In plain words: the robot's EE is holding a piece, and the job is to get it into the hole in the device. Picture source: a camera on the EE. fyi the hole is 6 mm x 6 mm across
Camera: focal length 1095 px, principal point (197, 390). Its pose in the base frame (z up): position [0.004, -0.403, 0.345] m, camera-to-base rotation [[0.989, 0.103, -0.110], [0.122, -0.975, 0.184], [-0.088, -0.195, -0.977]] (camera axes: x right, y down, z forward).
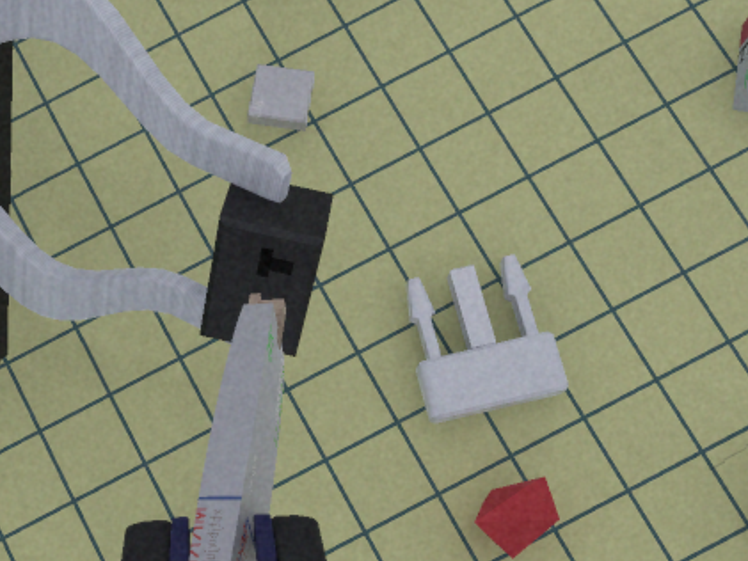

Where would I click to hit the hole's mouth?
(275, 265)
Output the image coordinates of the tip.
(269, 305)
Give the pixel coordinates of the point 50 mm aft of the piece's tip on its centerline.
(229, 537)
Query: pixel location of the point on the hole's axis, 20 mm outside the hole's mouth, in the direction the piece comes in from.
(258, 334)
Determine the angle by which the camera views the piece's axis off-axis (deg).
40°
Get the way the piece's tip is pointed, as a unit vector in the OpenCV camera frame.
[0.15, -0.69, 0.71]
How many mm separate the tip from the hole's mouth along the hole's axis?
10.1 mm
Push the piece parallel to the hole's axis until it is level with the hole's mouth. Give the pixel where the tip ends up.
(277, 271)
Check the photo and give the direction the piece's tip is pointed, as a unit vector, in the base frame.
[0.00, 0.82, -0.57]
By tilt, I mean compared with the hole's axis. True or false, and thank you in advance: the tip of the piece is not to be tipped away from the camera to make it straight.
False
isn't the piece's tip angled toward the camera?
yes
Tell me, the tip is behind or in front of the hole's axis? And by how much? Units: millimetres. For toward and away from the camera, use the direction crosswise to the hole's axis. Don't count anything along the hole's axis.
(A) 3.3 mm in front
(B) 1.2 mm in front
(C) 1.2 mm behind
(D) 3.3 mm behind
C
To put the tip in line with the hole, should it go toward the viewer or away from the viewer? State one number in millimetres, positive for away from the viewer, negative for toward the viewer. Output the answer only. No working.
-1.2
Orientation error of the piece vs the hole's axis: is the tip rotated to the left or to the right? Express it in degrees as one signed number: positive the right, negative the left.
-3
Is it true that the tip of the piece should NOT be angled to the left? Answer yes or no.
yes
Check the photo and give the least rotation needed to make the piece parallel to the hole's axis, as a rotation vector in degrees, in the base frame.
[-3, -1, -2]
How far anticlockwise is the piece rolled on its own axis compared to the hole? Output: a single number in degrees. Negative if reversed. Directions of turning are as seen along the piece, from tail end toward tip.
19
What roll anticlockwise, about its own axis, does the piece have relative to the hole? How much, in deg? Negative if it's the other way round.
19
